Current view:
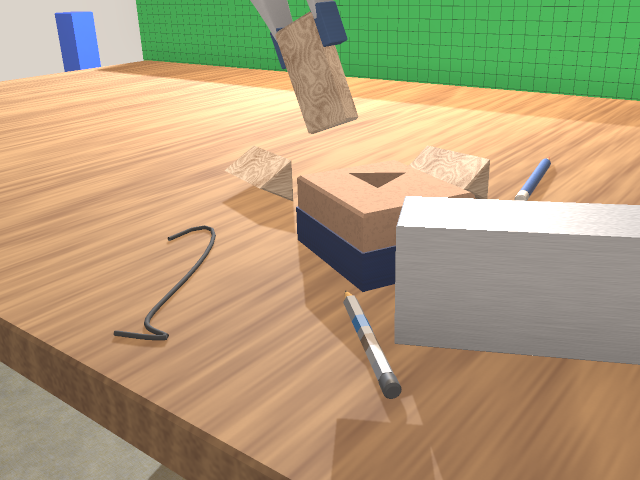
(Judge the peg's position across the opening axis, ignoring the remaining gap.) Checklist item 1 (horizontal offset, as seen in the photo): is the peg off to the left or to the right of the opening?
Left
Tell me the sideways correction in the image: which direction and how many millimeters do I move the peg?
Right, 22.2 mm
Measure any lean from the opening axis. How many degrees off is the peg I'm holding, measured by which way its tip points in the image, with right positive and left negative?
18°
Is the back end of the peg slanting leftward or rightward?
It slants leftward.
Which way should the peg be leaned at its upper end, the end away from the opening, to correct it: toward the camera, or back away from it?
Toward the camera
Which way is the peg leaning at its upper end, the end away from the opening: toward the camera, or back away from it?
Back away from it
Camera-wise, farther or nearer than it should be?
Nearer
